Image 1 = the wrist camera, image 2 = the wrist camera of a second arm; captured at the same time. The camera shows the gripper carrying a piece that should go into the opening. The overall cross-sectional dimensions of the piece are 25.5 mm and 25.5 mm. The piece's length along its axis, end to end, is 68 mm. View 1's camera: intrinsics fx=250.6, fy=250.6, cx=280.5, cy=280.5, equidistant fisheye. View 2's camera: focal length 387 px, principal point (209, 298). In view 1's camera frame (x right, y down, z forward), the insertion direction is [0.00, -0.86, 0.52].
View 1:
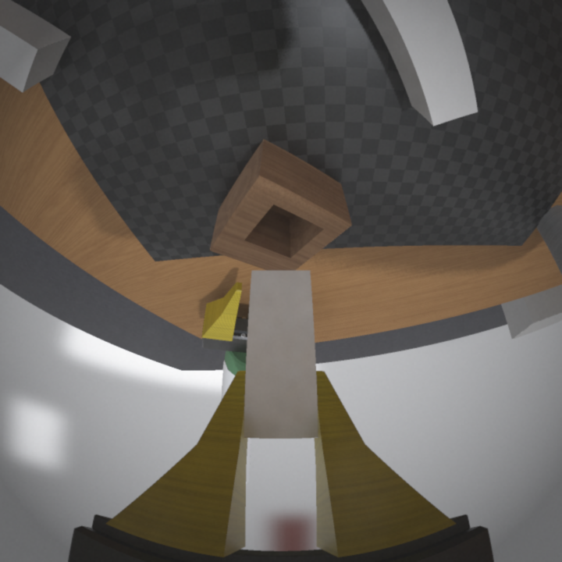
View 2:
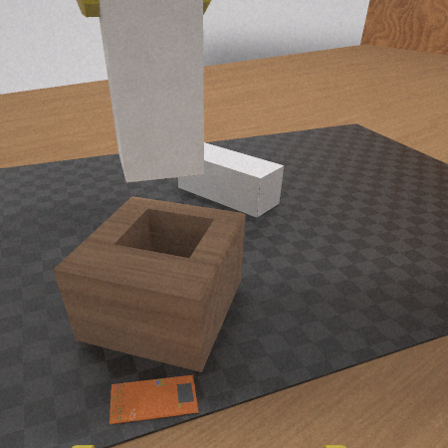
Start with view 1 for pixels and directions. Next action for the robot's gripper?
Roll the piece 33° clockwise, as seen from its back end. Move the piece 4 mm towards the camera. Then push it straight in.
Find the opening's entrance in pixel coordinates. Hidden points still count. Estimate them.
(283, 234)
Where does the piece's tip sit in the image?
(280, 285)
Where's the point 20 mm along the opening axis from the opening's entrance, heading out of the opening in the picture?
(283, 265)
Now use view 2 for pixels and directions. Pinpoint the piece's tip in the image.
(159, 164)
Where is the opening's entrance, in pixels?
(166, 231)
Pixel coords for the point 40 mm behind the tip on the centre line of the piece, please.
(148, 23)
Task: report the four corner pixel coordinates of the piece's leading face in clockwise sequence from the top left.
(119, 154), (187, 148), (204, 174), (126, 182)
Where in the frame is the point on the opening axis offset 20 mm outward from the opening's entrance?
(162, 183)
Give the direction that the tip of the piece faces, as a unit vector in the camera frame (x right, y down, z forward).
[0.00, 0.77, 0.64]
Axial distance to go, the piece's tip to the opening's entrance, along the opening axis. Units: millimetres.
29 mm
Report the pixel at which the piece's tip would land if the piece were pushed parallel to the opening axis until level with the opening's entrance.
(165, 236)
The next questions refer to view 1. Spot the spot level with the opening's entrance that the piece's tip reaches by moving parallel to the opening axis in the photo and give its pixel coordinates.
(280, 239)
